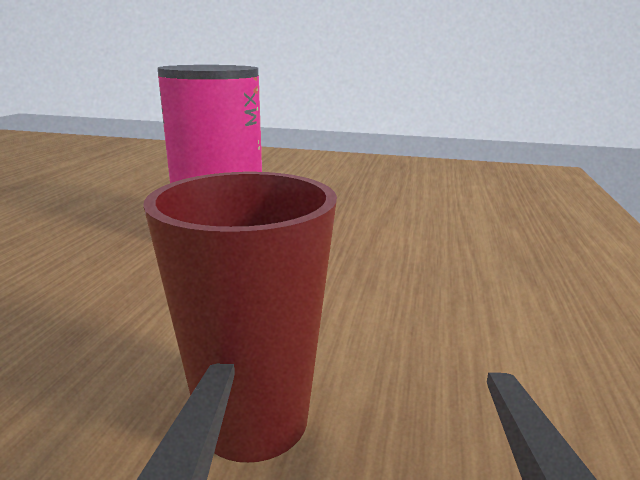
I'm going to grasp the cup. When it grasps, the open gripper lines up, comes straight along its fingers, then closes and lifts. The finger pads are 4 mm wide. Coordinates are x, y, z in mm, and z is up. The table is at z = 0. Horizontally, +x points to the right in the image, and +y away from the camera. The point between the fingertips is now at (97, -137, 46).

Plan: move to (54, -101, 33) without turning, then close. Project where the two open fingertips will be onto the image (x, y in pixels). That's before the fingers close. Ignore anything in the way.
(142, 335) and (343, 341)

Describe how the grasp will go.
It's held firmly, and lifts cleanly.

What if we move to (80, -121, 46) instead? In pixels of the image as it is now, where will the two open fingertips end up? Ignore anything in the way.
(191, 337) and (421, 345)

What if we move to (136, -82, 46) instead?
(349, 286) and (538, 291)

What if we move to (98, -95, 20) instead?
(256, 353) and (447, 359)

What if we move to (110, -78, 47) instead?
(287, 278) and (474, 283)
